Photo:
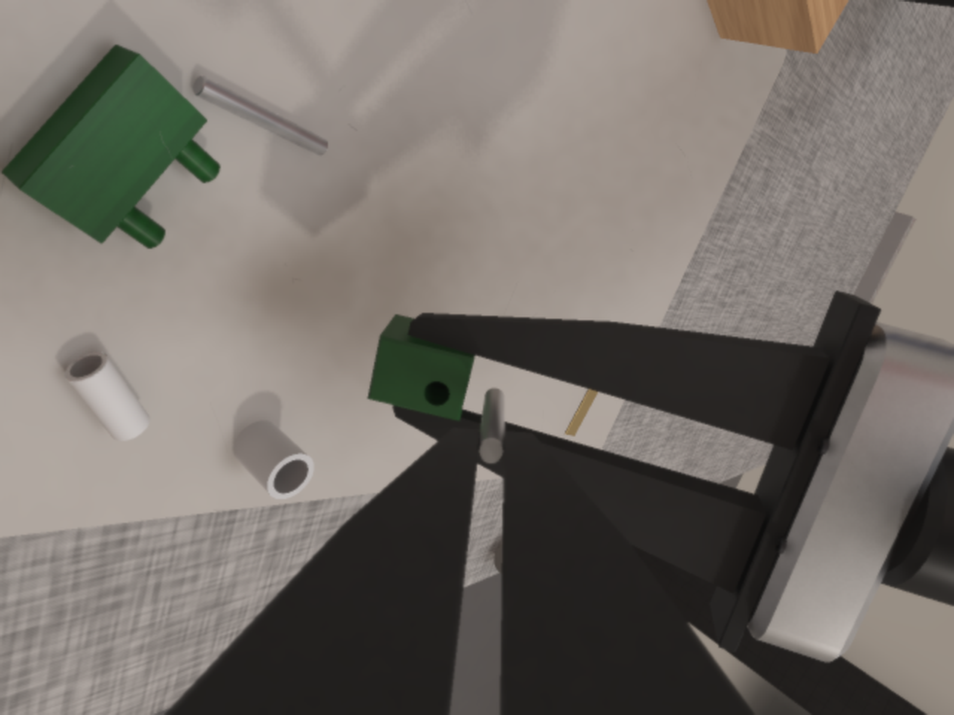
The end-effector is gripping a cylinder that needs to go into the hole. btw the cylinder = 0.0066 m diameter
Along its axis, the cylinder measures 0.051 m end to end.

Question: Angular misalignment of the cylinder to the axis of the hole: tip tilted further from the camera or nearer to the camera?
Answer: Further
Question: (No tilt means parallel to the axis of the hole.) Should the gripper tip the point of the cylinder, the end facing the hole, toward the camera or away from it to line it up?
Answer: Toward the camera
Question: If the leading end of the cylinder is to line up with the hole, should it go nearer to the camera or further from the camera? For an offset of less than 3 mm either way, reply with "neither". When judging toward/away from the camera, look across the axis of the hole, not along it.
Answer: Further
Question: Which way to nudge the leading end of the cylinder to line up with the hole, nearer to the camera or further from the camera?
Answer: Further
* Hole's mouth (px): (436, 393)
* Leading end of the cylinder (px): (494, 397)
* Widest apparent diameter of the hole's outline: 26 px
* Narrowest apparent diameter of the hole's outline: 24 px
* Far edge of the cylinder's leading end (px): (492, 407)
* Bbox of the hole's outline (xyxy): [423, 381, 449, 405]
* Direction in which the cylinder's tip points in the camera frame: [0.04, -0.20, 0.98]
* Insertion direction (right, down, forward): [0.05, -0.29, 0.96]
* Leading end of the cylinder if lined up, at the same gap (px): (435, 396)
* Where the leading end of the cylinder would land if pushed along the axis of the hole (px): (494, 394)
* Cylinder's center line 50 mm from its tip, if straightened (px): (488, 467)
